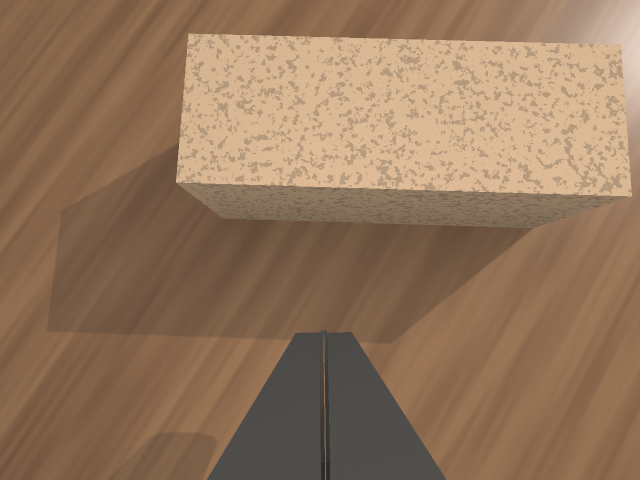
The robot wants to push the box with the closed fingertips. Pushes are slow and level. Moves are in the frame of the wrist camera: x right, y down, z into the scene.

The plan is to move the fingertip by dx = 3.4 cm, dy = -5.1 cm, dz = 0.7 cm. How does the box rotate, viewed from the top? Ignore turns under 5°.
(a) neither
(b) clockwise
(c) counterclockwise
c

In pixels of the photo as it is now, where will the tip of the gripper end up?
(455, 135)

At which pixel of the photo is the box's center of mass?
(388, 146)
